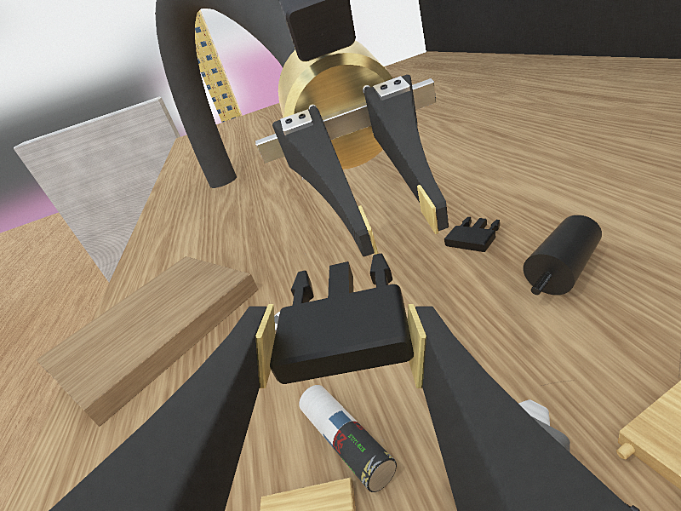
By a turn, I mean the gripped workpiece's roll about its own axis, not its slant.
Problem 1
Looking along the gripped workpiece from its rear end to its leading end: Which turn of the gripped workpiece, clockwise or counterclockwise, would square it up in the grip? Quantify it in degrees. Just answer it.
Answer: 16 degrees clockwise
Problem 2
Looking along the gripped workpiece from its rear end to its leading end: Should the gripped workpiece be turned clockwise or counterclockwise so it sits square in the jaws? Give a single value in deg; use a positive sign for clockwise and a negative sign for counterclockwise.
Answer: +16
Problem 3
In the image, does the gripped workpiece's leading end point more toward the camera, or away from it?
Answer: away
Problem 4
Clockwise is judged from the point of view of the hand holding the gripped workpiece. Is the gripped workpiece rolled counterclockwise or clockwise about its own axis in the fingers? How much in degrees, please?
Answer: 16 degrees counterclockwise
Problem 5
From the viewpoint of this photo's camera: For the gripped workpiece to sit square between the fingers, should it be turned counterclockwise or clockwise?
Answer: clockwise
